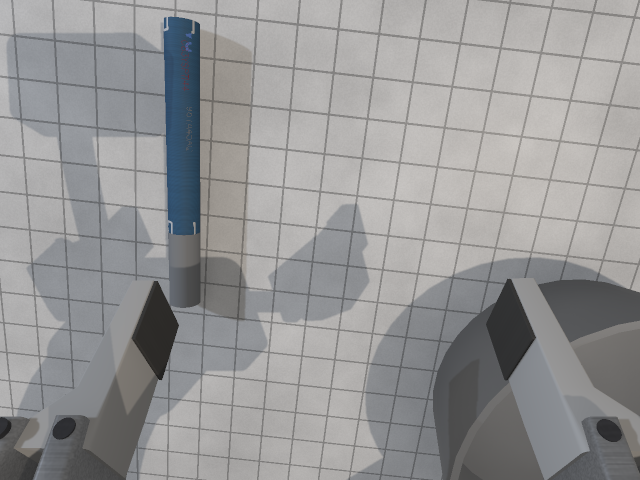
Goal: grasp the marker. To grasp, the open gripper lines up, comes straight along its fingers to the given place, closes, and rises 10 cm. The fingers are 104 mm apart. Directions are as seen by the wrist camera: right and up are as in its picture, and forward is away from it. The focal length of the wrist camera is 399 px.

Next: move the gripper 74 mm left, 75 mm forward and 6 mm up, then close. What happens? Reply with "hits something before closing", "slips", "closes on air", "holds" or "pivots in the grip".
slips
